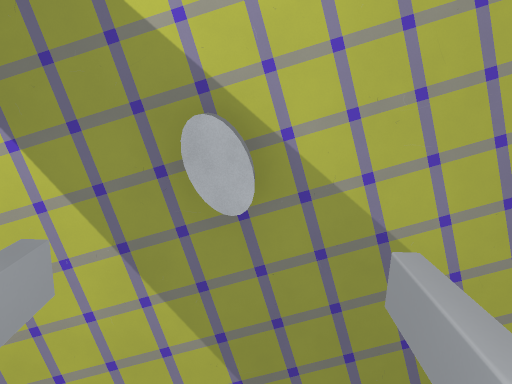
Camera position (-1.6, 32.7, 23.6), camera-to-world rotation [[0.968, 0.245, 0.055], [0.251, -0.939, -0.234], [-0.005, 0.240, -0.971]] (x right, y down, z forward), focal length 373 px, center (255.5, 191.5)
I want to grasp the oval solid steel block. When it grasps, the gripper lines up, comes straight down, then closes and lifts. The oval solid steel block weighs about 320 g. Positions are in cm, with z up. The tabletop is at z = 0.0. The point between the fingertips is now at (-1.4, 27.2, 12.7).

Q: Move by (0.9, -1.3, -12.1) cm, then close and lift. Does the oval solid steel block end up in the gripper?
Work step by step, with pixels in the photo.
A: Open fingertips: (164, 206) and (331, 212)
Their height above the table: 0.7 cm
Way in: clear.
The fingers overlap it by 1.5 cm from their tips.
They meet a corner or a slope.
That's too steep for friction to hold.
Answer: No.

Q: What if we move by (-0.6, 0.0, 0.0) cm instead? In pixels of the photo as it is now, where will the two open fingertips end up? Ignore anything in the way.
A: (33, 264) and (370, 276)

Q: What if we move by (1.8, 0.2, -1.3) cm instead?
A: (122, 258) and (424, 269)

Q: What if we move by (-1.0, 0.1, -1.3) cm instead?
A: (44, 244) and (349, 254)

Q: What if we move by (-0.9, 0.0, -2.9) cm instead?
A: (68, 230) and (340, 239)

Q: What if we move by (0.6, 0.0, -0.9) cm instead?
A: (83, 261) and (396, 272)

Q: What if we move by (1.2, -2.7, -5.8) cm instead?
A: (132, 271) and (352, 279)

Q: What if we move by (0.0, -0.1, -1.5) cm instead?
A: (74, 251) and (373, 262)
